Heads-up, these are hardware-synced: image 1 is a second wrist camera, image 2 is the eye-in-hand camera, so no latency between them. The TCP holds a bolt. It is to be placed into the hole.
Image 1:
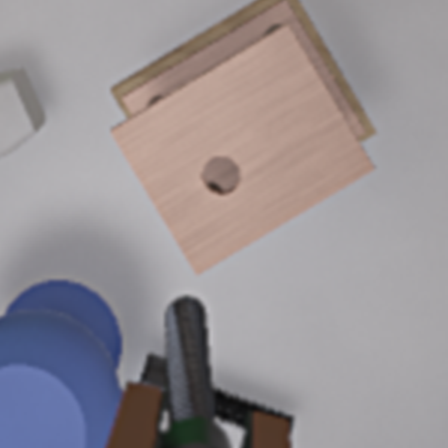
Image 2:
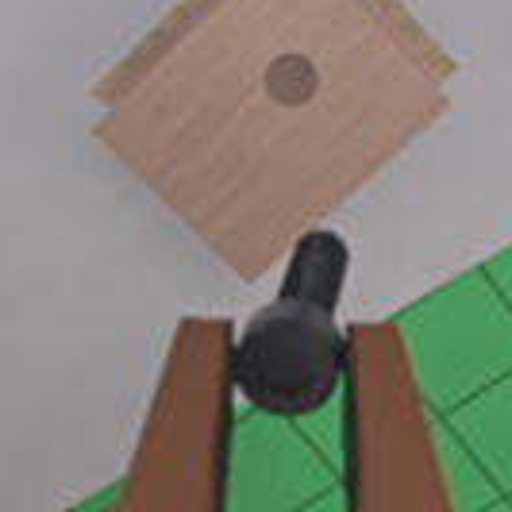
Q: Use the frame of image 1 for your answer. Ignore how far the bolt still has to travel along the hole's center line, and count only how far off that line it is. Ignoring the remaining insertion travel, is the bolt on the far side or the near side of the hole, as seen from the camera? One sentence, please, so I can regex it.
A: It is on the near side.
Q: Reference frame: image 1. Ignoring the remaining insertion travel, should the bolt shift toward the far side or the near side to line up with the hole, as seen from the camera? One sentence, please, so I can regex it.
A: It should shift toward the far side.
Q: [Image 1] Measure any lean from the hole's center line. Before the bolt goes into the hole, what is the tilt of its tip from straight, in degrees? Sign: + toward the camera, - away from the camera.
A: +4°
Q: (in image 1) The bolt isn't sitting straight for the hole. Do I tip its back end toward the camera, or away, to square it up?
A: Toward
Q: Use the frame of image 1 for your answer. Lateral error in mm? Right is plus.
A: -3 mm
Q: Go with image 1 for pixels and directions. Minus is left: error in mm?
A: -3 mm
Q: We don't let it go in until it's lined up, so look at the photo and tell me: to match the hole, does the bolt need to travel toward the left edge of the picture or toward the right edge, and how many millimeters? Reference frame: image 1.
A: Toward the right edge, 3 mm
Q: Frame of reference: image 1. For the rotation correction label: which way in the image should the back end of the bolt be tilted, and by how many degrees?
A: Left, 6°
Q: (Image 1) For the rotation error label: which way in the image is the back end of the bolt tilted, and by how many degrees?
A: Right, 6°
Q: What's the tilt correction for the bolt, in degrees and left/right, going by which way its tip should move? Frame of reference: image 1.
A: 6° right
